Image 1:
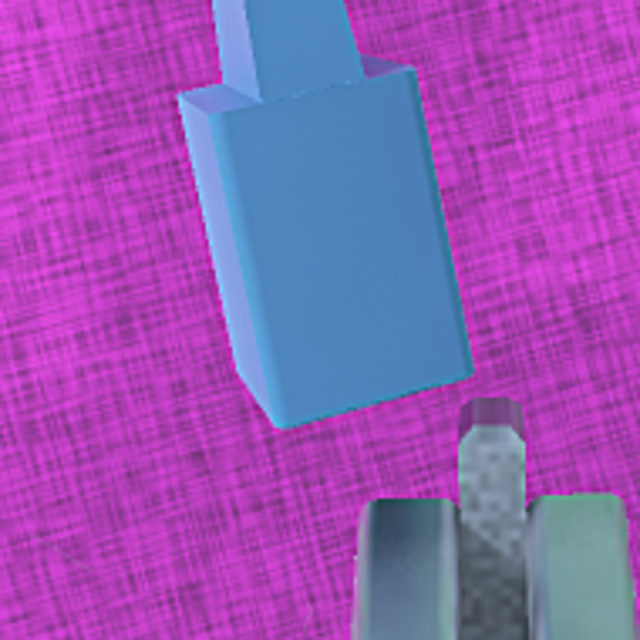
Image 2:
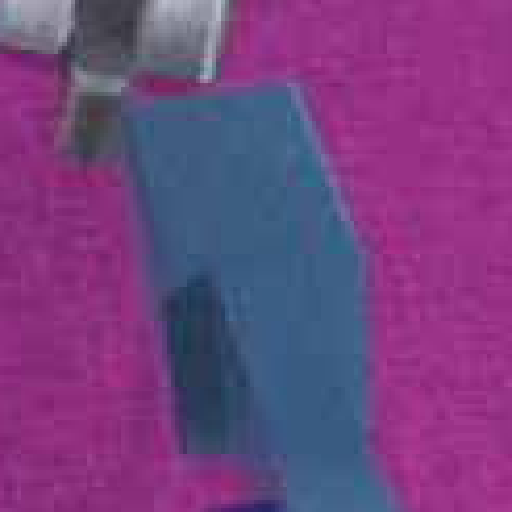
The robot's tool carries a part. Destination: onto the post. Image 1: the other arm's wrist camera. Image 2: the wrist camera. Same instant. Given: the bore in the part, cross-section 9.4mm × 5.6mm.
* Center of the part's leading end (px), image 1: (351, 374)
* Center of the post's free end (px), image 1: (491, 411)
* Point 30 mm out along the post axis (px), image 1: (483, 29)
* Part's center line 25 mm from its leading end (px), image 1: (287, 64)
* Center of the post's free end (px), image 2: (90, 126)
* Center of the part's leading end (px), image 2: (211, 179)
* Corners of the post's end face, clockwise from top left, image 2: (81, 90), (114, 96), (99, 161), (66, 155)
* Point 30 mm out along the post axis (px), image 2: (80, 332)
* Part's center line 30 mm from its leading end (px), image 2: (284, 404)
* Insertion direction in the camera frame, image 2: [-0.10, -0.54, 0.83]
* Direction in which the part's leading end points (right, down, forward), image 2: [-0.26, -0.57, 0.78]
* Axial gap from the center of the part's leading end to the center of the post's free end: 2.8 mm
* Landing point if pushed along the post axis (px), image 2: (210, 163)
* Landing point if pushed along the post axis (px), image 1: (352, 408)

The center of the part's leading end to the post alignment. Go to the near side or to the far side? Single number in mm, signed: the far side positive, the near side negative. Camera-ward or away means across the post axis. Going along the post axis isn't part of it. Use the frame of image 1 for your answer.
-1.9

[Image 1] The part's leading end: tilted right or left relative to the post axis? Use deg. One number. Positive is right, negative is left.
10

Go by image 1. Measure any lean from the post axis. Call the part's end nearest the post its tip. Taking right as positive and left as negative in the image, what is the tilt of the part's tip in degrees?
10°

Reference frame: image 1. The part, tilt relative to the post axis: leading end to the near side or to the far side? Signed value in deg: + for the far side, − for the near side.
-1

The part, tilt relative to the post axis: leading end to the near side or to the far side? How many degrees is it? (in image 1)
Near side, 1 deg

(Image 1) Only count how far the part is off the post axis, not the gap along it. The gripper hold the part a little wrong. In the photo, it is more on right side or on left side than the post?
Left side

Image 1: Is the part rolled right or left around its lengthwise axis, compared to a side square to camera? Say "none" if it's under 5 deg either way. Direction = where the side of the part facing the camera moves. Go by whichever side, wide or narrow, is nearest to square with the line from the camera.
Right

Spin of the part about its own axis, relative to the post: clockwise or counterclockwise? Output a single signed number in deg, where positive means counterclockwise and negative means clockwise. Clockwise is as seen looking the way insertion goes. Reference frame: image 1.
17

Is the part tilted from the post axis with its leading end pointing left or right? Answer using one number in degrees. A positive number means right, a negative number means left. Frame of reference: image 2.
-9

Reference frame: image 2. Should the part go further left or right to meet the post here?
left

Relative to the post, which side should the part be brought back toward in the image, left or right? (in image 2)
Left
